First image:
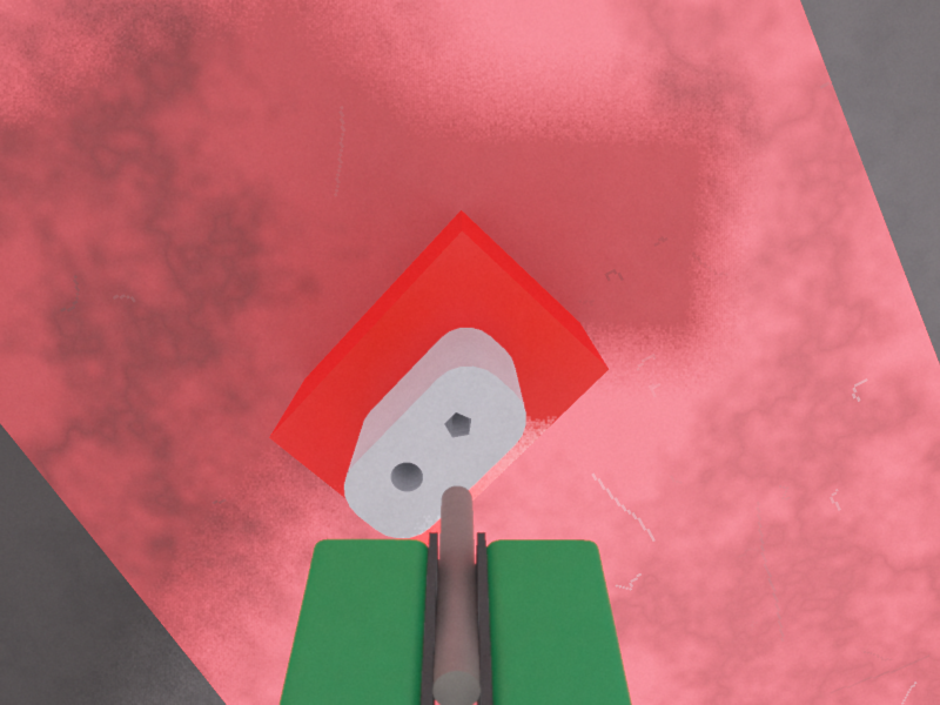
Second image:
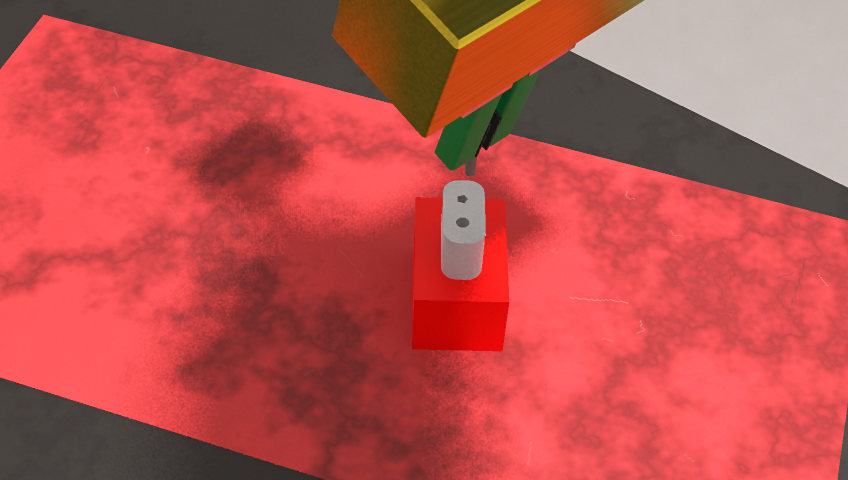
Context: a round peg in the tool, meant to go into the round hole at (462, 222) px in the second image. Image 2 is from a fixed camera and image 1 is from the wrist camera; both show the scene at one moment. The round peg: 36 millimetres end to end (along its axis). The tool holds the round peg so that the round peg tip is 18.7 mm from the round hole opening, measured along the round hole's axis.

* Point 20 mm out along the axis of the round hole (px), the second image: (465, 188)
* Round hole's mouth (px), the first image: (406, 477)
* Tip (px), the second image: (470, 172)
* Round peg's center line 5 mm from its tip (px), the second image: (470, 163)
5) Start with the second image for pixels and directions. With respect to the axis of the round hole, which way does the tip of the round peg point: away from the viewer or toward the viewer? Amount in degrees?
0.0°
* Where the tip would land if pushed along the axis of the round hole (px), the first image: (457, 443)
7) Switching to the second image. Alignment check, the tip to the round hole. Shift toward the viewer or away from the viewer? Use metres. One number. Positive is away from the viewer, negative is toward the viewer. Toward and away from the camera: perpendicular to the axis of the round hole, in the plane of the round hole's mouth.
-0.0099
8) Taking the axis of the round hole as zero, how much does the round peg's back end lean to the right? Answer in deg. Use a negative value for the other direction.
0.0
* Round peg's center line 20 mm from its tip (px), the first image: (456, 586)
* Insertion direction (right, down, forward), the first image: [-0.03, -0.29, 0.96]
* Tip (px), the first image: (457, 499)
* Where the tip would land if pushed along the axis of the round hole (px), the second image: (467, 203)
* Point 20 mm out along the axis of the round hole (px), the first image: (397, 543)
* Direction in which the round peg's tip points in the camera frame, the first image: [-0.03, -0.29, 0.96]
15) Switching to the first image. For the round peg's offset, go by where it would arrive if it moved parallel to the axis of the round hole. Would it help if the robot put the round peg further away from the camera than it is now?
Yes
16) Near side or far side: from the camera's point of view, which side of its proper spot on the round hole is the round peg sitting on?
Near side
